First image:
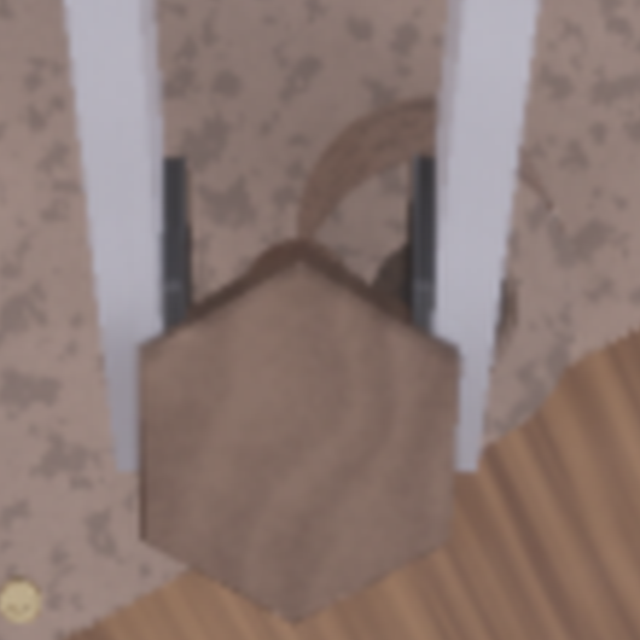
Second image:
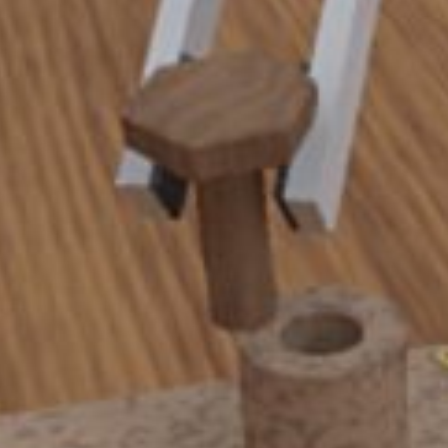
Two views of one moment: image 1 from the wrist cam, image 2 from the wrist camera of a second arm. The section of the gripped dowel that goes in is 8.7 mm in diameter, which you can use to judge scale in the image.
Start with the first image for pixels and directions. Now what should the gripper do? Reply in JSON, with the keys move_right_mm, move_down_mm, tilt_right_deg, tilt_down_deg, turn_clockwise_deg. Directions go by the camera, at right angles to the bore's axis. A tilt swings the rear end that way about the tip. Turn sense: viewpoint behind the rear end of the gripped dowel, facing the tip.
{"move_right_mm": 10.7, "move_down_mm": 1.1, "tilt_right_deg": 0, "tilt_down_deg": -5, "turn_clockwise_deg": 0}
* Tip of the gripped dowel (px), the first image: (298, 297)
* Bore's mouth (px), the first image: (437, 311)
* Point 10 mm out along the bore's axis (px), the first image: (444, 342)
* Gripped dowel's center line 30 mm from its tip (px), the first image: (296, 440)
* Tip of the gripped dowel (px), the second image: (243, 312)
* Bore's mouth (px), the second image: (320, 329)
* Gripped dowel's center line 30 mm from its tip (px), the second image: (221, 114)
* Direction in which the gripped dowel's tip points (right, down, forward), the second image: [0.06, 0.84, 0.54]
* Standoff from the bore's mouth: 1 mm
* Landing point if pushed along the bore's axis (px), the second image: (243, 316)
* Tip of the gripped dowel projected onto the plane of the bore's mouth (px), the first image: (298, 295)
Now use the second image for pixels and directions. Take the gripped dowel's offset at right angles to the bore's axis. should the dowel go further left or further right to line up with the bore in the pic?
further right
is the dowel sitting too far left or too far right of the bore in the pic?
too far left
